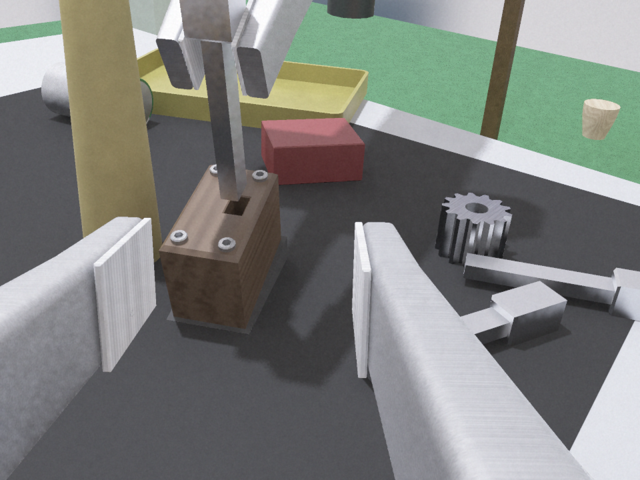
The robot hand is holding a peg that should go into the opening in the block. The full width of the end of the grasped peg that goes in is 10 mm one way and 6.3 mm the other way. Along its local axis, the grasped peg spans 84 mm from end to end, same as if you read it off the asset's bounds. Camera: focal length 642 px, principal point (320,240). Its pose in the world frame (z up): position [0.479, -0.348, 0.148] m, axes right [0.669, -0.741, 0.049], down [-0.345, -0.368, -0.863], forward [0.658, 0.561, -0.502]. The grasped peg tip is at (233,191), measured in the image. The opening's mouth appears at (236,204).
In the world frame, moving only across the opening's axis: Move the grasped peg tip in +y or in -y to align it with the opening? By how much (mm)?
+y, 2.4 mm
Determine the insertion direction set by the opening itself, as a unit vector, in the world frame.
[0.18, 0.11, -0.98]
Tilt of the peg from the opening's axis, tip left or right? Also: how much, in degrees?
0°
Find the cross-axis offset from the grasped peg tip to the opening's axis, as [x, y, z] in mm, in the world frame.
[2.6, 2.4, 0.7]
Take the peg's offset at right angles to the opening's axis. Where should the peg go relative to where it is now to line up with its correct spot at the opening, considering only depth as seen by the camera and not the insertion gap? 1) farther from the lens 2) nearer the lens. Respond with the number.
1
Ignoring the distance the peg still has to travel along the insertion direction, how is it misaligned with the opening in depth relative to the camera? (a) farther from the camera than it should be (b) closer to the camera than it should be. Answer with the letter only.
b
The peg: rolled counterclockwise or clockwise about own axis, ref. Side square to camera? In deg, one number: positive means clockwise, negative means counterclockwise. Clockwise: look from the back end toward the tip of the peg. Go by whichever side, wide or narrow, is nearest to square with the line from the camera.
22
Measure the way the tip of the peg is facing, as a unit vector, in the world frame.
[0.18, 0.11, -0.98]
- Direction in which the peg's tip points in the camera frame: [0.00, 0.74, 0.67]
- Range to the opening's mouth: 23.6 cm
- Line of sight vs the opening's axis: 51°
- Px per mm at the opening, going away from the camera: 1.7
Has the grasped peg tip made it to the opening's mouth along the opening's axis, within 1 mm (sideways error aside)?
No
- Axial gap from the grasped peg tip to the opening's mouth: 8.9 mm
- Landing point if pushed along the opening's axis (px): (236,211)
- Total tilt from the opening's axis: 0°
